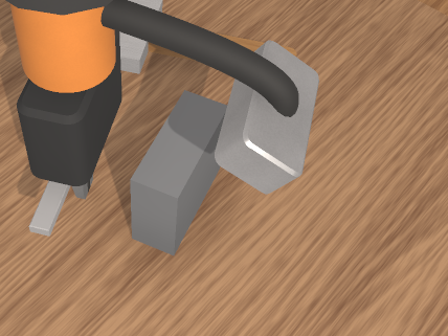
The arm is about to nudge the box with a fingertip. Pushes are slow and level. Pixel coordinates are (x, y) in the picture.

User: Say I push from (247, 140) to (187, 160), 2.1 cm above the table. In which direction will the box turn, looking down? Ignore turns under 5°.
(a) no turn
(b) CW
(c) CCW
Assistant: c
